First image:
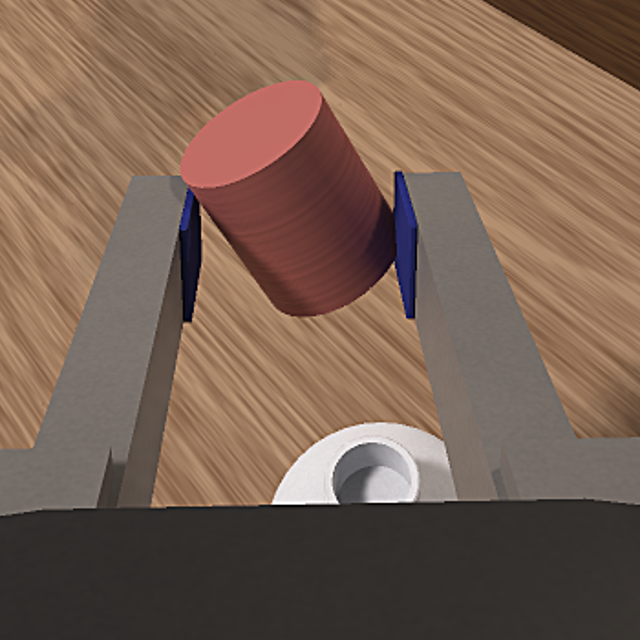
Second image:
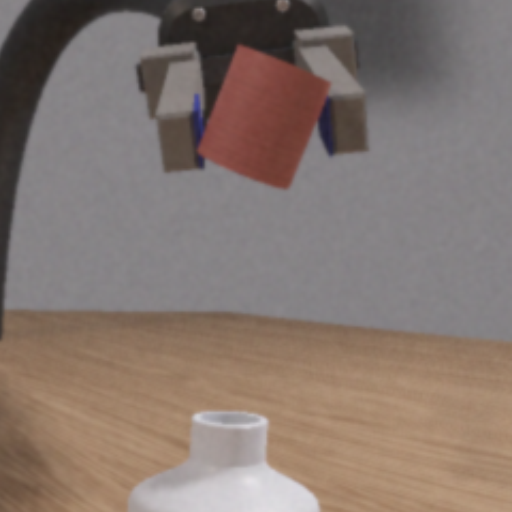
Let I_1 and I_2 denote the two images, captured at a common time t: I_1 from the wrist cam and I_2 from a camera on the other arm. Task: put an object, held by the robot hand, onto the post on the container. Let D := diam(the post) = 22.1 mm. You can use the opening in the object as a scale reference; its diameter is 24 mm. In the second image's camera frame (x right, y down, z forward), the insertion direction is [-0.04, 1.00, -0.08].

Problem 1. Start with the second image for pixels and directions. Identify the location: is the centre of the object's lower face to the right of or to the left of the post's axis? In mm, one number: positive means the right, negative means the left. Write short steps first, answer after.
Bottom at (243, 169), post at (230, 418)
Gap along the axis ≈ 71.3 mm
Pushed straight on, it lands at (231, 423)
Its miss has a component of 2.1 px to the right
Scale that way ≈ 3.49 px/mm
Offset = 2.1 / 3.49 = 0.6 mm
Answer: 0.6
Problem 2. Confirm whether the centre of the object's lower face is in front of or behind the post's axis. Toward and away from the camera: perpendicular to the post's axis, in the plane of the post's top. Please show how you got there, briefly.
The second image: bottom at (243, 169), post at (230, 418)
The first image: bottom at (334, 260), post at (371, 479)
Let g be the gap along the axis, d the offset away from the second image's camera, and s the offset to the right in the second image
s ≈ 0.6 mm
In the second image it looks 68.5 mm out along the axis: 0.98 g + 0.19 d = 68.5
In the first image it looks 38.6 mm out along the axis: 0.44 g - 0.89 d + 0.07 s = 38.6
Solving: g = 71.4 mm, d = -8.0 mm
Answer: in front
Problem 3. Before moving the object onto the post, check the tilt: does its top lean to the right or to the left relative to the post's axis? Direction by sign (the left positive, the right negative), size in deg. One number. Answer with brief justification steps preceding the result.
Bottom at (243, 169)
30 mm back along its center line: (282, 70)
If it were straight, that would be at (244, 65)
The difference has a component of 37.6 px to the right
At about 3.54 px/mm, that's 37.6 / 3.54 = 10.6 mm
Its top leans asin(10.6 / 30) = 21° that way, so its bottom points to the left
Answer: -21
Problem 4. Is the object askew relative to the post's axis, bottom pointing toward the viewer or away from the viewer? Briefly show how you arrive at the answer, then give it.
If it were straight, the object would be seen about 97° from end-on
It's seen about 84° from end-on
Its top leans 97 - 84 = 13° toward the viewer, so its bottom points away from the viewer
Answer: away
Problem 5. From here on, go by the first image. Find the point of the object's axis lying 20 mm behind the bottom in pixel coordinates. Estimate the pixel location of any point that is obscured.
(282, 181)
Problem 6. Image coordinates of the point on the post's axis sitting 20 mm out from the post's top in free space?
(364, 436)
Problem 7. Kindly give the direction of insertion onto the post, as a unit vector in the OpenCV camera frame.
[0.12, 0.73, 0.68]
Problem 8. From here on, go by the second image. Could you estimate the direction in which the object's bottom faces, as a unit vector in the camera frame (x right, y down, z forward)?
[-0.35, 0.91, 0.21]
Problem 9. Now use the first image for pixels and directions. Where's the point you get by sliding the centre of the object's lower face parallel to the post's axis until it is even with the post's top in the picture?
(366, 447)
